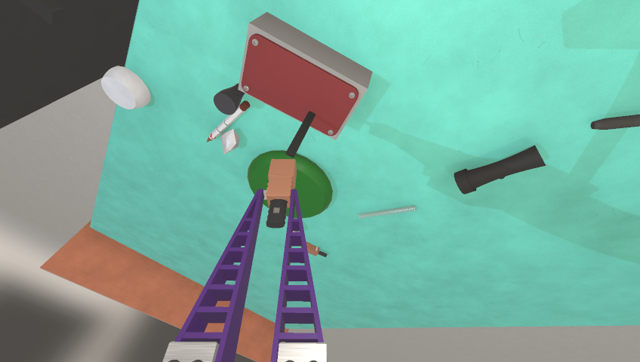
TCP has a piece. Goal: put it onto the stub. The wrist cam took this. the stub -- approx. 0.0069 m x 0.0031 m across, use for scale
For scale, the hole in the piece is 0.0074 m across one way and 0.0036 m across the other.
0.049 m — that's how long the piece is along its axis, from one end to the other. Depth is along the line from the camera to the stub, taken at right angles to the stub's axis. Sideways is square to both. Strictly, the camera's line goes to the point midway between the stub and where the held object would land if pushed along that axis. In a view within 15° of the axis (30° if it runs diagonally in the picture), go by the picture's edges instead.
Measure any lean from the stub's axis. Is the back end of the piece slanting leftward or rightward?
It slants rightward.
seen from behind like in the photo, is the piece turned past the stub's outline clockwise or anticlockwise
anticlockwise
